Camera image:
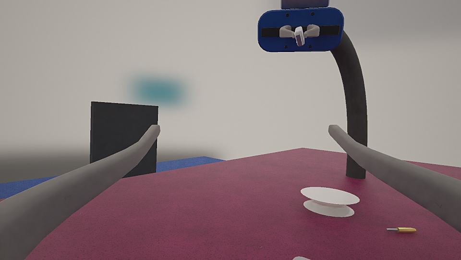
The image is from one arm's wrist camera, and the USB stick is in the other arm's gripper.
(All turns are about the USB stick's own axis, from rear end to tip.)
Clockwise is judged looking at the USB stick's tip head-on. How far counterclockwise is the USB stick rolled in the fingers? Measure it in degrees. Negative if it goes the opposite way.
18
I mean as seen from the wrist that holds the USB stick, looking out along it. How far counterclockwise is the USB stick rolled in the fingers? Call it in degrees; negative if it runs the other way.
-18
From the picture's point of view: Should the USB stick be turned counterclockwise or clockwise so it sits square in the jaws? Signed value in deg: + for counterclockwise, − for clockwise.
-18
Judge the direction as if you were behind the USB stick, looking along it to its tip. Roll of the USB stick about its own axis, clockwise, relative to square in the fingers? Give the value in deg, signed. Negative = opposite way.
18
